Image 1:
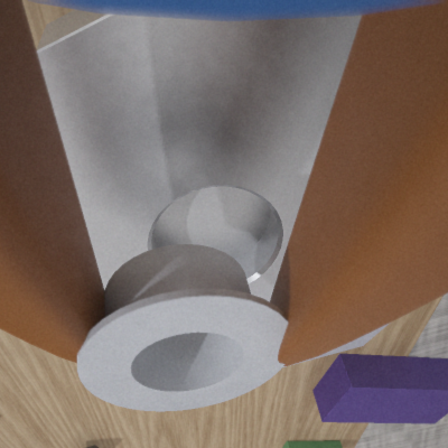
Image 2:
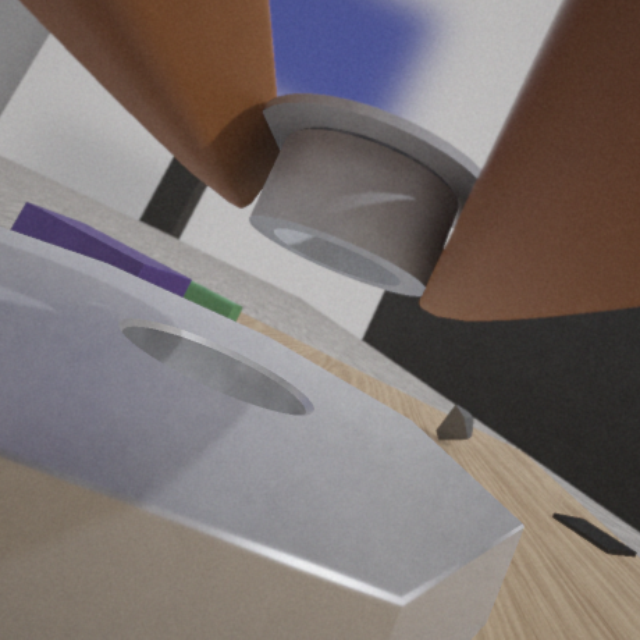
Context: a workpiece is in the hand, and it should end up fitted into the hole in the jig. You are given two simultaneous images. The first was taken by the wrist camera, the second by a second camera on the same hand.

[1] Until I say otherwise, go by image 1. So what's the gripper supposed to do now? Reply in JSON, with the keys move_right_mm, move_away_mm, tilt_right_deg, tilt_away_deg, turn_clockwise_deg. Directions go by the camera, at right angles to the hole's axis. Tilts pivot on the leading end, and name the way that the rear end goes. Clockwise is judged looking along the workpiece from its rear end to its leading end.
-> {"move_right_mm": 13.7, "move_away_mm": 10.3, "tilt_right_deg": -3, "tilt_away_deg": -5, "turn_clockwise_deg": 0}
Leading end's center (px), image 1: (176,296)
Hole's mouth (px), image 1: (215,246)
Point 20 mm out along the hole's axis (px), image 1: (222,287)
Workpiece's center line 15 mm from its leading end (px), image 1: (184,342)
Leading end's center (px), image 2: (336,258)
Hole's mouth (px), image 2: (220,363)
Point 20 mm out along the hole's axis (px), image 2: (261,281)
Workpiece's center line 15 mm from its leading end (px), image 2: (363,194)
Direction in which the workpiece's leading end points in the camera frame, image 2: [-0.38, 0.90, -0.23]
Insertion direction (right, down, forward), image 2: [-0.43, 0.89, -0.14]
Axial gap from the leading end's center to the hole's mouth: 31.2 mm
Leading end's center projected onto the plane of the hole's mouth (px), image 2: (269,399)
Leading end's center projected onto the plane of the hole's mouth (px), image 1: (171,227)
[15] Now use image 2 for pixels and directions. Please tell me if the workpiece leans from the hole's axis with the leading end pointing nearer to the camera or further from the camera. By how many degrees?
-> Nearer, 6°
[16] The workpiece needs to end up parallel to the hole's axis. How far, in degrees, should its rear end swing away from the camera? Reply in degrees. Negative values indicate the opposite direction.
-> -6
